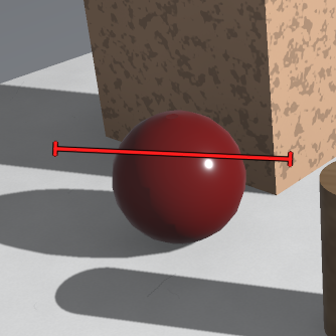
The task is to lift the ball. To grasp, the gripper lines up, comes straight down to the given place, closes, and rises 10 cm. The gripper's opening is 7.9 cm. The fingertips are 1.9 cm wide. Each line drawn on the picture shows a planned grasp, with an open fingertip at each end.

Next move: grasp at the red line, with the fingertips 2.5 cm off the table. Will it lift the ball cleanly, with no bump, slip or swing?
Yes
